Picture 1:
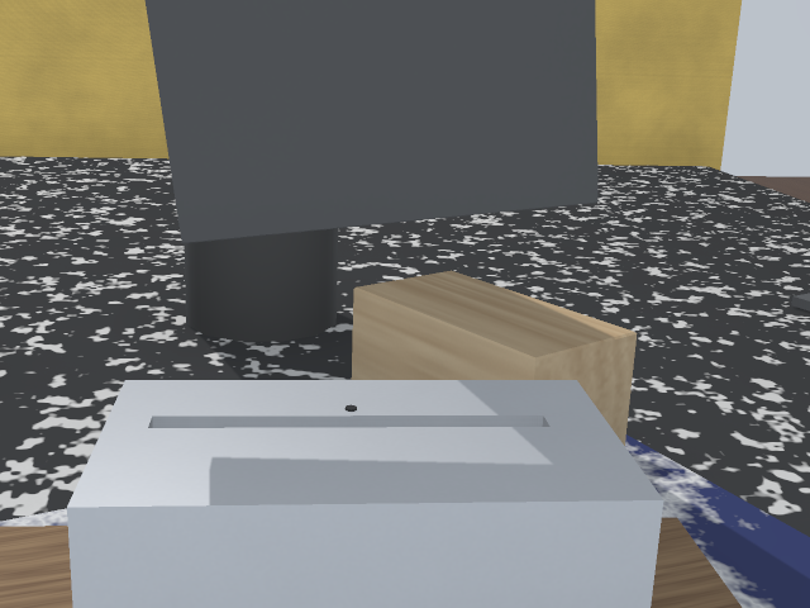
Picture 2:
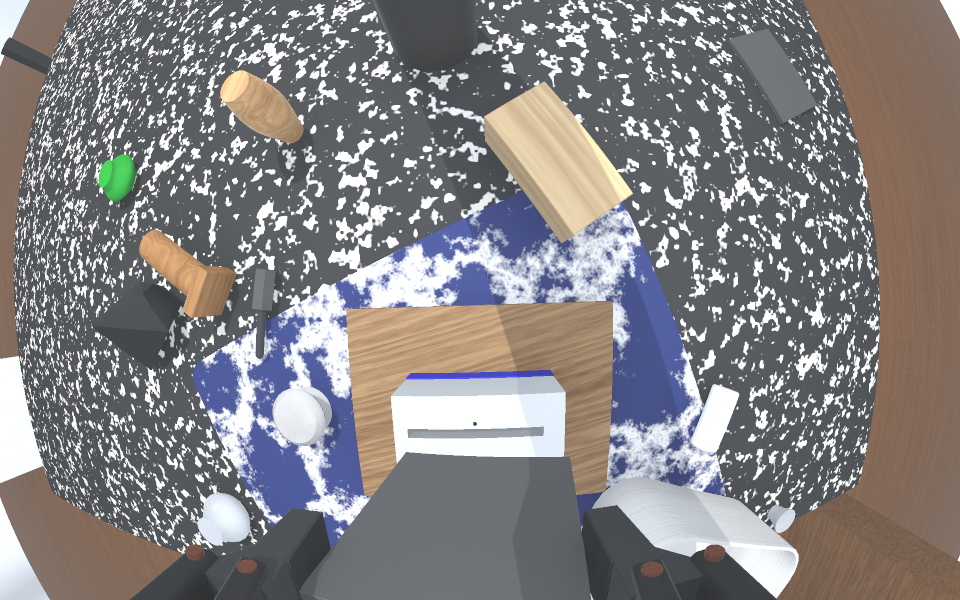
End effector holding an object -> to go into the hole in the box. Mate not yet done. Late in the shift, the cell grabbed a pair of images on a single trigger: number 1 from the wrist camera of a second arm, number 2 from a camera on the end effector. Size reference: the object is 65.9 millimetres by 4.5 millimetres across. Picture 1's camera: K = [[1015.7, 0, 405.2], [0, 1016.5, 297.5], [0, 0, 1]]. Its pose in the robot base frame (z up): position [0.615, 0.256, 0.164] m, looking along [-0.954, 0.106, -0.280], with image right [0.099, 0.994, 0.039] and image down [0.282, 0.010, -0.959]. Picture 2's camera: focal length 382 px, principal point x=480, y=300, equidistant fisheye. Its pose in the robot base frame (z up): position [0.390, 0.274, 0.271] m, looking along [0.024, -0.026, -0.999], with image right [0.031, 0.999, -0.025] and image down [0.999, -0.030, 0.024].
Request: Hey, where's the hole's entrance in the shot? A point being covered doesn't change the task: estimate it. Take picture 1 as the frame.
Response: x=352, y=421

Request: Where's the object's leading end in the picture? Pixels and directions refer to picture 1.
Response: x=391, y=219

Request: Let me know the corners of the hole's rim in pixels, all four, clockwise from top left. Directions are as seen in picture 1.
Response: x=152, y=416, x=543, y=415, x=550, y=426, x=147, y=428

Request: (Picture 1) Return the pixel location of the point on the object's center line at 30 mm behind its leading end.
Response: x=375, y=25

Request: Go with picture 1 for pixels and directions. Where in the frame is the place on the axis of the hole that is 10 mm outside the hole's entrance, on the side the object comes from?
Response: x=353, y=365

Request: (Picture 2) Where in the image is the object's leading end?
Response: x=485, y=461

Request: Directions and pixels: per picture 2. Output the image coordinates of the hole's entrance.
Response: x=475, y=433

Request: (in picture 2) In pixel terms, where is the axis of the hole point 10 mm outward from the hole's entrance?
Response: x=474, y=441

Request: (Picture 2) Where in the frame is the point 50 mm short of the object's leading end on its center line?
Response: x=463, y=538

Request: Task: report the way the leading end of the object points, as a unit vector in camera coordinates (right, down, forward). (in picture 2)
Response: [0.14, -0.06, 0.99]

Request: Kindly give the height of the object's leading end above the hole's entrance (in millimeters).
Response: 34.1 mm

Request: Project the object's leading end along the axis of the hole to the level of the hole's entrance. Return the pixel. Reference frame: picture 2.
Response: x=486, y=431

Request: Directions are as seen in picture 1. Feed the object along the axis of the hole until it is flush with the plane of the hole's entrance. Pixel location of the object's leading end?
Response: x=384, y=418

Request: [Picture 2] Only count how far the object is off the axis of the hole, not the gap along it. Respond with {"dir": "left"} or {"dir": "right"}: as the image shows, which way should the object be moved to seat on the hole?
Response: {"dir": "left"}

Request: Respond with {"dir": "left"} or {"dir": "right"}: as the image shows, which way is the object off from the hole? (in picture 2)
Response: {"dir": "right"}

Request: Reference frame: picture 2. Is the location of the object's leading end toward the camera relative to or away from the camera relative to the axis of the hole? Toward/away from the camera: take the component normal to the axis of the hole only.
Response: Toward

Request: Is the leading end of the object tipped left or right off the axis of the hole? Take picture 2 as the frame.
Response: Right

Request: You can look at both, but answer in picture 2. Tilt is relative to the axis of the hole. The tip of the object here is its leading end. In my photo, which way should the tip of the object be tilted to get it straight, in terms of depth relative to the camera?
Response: Away from the camera

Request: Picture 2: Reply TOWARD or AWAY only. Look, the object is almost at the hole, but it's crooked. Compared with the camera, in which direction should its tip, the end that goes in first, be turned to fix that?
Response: AWAY

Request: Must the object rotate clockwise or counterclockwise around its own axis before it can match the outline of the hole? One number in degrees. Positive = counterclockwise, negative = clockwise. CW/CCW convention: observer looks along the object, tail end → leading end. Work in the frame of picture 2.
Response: 0

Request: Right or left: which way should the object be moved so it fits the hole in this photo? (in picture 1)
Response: left

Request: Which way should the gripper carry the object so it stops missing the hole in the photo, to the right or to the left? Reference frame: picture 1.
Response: It should carry it to the left.

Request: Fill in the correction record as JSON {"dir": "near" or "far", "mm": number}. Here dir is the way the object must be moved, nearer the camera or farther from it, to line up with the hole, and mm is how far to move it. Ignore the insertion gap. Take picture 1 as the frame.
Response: {"dir": "near", "mm": 1.6}

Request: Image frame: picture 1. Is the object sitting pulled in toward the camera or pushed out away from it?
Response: Pushed out away from the camera, 1.6 mm.
